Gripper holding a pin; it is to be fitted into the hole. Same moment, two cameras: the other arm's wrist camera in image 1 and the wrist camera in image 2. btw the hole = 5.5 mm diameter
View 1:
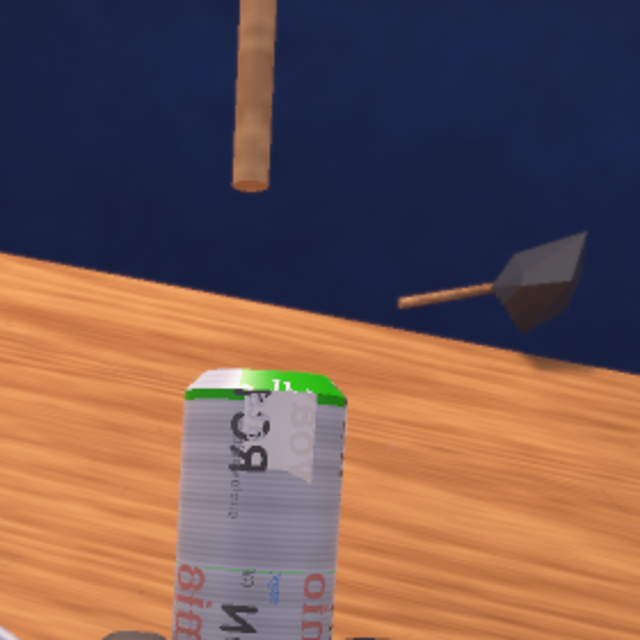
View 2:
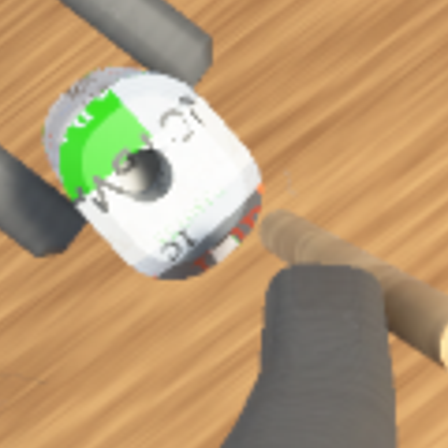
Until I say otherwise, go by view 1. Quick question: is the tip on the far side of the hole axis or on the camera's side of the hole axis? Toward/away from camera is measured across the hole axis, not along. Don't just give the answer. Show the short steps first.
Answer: Tip at [250, 186], hole at [278, 377]
Gap along the axis ≈ 22.0 mm
Pushed straight in, it lands at [238, 382]
Its miss has a component of 7.4 px away from the camera
Scale that way ≈ 0.78 px/mm
Offset = 7.4 / 0.78 = 9.5 mm
=> Far side
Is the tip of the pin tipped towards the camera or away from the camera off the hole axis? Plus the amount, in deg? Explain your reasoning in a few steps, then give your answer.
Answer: Tip at [250, 186]
20 mm back along its center line: [258, 5]
If it were straight, that would be at [261, 2]
The difference has a component of 3.3 px away from the camera
At about 3.93 px/mm, that's 3.3 / 3.93 = 0.8 mm
Its back end leans asin(0.8 / 20) = 2° that way, so its tip points towards the camera
=> Towards, 2 degrees
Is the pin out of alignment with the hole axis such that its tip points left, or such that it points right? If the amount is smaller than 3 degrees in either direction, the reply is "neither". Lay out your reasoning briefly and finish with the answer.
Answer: Tip at [250, 186]
20 mm back along its center line: [258, 5]
If it were straight, that would be at [261, 2]
The difference has a component of 2.9 px left
At about 8.97 px/mm, that's 2.9 / 8.97 = 0.3 mm
Its back end leans asin(0.3 / 20) = 1° that way, so its tip points right
=> neither
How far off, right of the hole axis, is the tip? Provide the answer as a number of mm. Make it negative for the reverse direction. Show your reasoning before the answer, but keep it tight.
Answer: Tip at [250, 186], hole at [278, 377]
Gap along the axis ≈ 22.0 mm
Pushed straight in, it lands at [238, 382]
Its miss has a component of 39.3 px left
Scale that way ≈ 9.12 px/mm
Offset = 39.3 / 9.12 = 4.3 mm
=> -4.3
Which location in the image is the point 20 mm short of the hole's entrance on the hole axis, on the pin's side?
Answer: [290, 182]
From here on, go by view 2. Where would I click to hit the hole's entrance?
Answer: [146, 176]
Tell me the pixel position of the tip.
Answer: [280, 231]
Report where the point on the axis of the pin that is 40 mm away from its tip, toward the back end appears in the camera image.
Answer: [408, 308]
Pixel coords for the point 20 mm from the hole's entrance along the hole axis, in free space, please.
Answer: [168, 194]
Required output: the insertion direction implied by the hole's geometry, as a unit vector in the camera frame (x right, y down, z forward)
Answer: [-0.19, -0.05, 0.98]
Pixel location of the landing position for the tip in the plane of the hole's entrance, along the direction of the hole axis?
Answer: [243, 207]
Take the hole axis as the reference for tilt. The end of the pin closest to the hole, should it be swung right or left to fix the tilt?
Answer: It should be swung right.
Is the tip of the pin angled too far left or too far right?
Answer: Too far left
